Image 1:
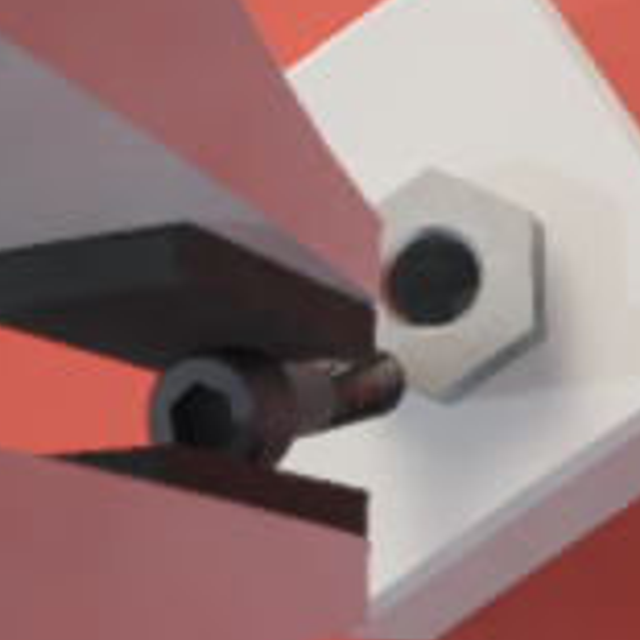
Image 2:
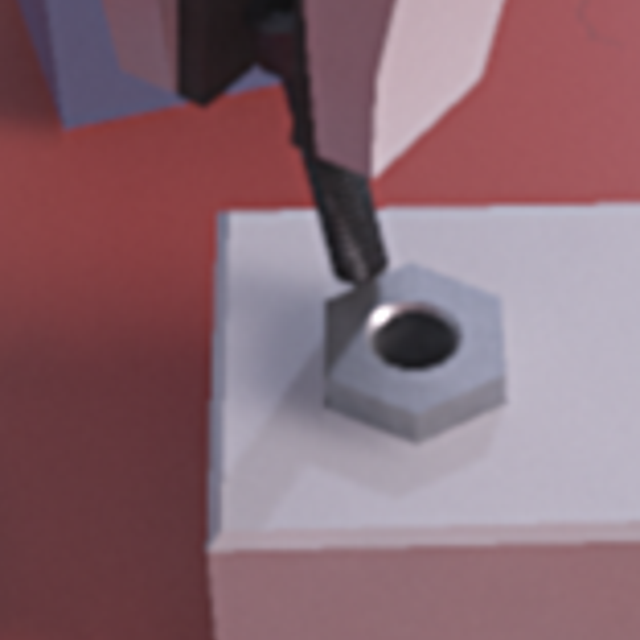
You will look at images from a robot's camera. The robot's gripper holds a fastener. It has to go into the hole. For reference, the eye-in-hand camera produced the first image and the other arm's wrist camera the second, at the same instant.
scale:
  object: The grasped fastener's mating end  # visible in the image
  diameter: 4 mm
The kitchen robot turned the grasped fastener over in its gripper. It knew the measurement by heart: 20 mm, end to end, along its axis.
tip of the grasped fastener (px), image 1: [374, 382]
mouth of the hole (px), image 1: [430, 279]
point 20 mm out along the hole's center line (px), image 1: [291, 173]
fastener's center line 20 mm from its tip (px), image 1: [206, 419]
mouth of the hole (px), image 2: [414, 336]
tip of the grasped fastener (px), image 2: [361, 269]
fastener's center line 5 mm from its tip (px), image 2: [345, 207]
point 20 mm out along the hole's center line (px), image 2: [413, 100]
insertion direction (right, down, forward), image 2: [-0.01, 0.65, 0.76]
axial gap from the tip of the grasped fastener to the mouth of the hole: 1 mm
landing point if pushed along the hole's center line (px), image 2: [361, 275]
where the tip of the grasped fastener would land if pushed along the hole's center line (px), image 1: [378, 384]
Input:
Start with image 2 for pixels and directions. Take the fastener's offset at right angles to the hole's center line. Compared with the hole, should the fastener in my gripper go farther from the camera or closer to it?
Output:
It should go closer to the camera.
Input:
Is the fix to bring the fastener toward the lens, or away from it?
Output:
Toward the lens, 6 mm.
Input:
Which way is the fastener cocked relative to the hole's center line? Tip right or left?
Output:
right
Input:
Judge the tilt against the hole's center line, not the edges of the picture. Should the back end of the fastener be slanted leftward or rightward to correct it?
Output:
It should be slanted rightward.
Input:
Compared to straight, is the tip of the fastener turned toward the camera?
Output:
Yes
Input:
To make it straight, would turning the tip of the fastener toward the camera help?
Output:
No
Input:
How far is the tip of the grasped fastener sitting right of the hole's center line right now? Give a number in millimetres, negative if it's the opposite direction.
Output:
-3
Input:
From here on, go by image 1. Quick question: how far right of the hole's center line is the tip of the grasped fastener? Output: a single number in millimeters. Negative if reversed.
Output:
-3
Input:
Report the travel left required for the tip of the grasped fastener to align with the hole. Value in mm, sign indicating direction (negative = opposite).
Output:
-3
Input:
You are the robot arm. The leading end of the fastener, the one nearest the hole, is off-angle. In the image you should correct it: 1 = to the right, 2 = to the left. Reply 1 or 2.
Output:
2
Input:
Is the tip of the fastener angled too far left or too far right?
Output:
Too far right
